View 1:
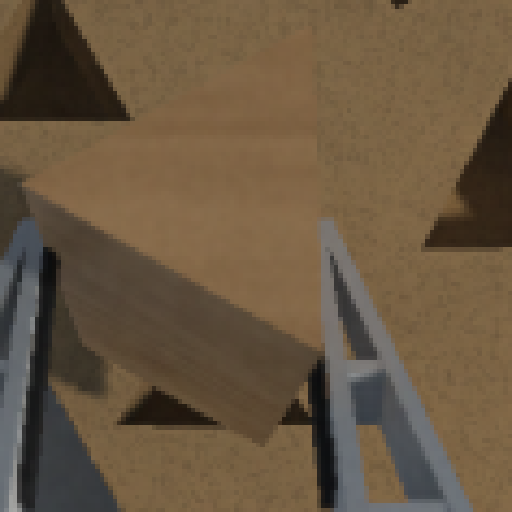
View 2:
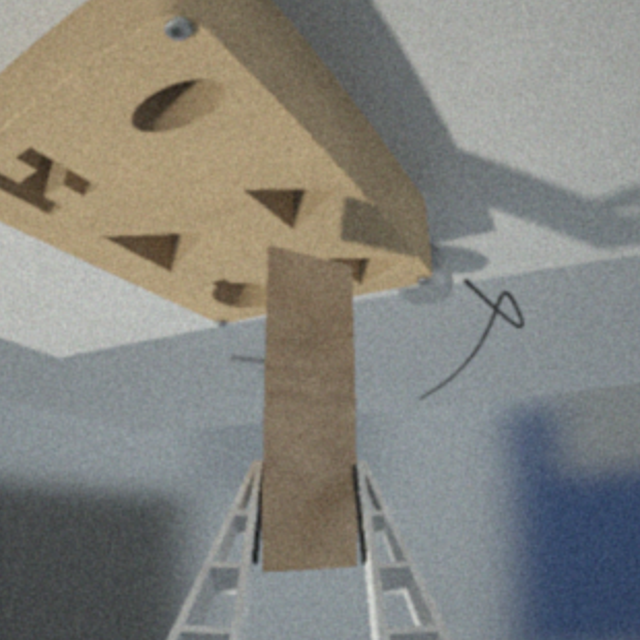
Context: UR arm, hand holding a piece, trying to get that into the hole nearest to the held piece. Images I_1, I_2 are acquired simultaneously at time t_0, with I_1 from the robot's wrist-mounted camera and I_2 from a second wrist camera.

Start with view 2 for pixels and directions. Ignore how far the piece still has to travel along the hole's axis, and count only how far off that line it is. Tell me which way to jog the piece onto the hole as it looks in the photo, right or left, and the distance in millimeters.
Left, 2.5 millimeters
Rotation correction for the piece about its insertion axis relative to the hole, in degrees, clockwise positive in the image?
-29.8
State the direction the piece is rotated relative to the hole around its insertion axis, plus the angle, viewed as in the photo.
clockwise, 29.8°
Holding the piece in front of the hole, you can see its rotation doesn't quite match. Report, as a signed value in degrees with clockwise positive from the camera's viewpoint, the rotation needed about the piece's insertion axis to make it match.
-29.8 degrees
